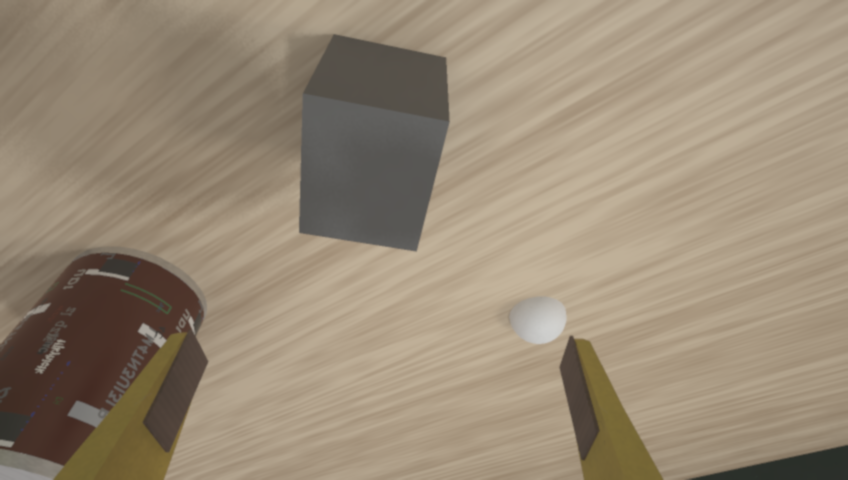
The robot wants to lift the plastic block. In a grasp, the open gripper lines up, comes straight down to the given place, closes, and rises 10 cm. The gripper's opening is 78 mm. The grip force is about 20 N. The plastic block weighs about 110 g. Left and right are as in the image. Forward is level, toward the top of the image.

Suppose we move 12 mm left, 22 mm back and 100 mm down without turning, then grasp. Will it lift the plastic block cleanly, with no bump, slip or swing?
Yes.
